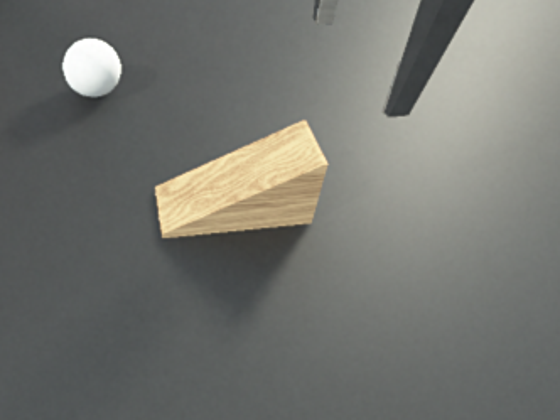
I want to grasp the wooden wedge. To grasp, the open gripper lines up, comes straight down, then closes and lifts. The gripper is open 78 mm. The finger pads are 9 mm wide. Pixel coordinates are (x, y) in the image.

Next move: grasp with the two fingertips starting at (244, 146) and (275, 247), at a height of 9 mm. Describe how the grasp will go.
It's held firmly, and lifts cleanly.
